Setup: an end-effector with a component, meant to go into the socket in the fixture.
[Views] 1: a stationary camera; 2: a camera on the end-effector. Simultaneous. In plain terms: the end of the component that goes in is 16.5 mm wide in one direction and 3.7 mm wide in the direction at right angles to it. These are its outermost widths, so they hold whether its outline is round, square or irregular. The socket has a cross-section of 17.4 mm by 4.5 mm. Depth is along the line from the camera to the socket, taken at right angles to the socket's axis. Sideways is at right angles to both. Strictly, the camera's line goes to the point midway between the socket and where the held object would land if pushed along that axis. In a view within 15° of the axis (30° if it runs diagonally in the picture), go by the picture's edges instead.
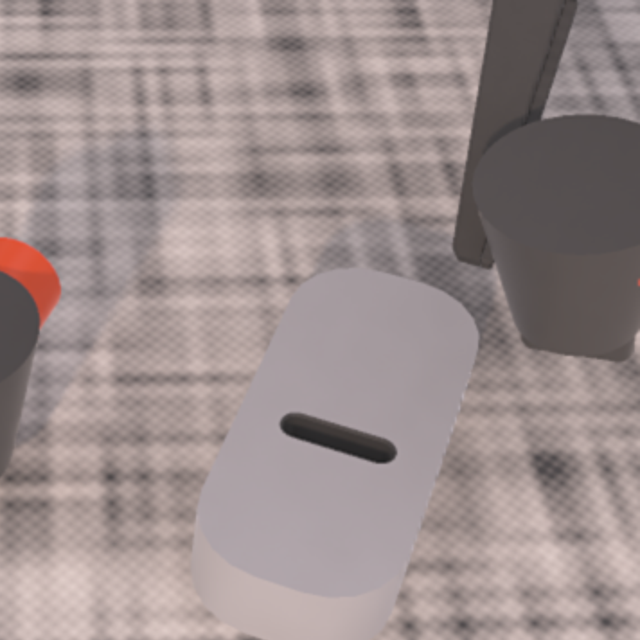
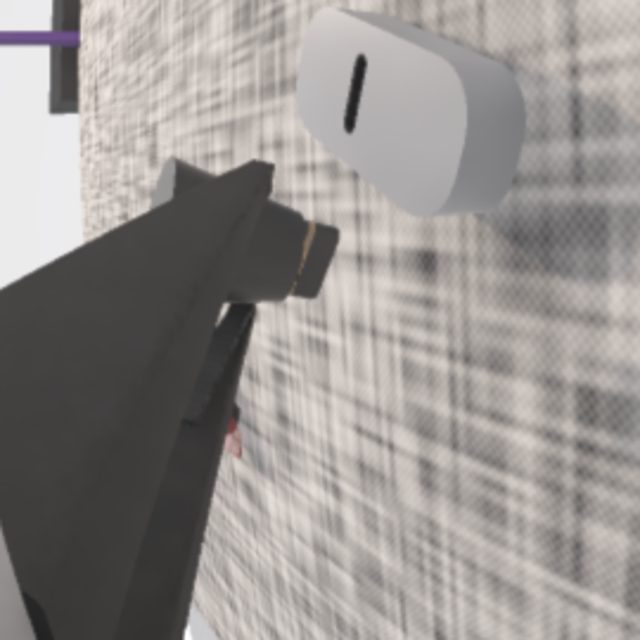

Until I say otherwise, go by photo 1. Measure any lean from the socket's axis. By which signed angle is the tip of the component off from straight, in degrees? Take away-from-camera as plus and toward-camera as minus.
+11°
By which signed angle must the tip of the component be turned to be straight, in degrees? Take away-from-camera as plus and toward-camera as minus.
-11°
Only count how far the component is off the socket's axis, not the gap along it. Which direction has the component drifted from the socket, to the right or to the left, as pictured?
It has drifted to the right.
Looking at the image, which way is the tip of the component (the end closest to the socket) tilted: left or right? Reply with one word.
right
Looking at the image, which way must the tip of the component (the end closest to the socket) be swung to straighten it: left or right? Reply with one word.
left
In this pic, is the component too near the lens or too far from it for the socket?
Too far
